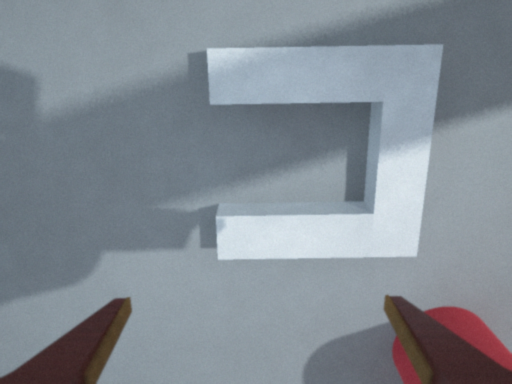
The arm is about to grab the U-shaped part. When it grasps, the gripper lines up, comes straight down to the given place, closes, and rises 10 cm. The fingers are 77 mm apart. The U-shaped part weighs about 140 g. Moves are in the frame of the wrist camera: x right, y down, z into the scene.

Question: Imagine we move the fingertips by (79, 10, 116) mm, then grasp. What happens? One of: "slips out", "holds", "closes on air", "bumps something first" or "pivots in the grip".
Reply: closes on air
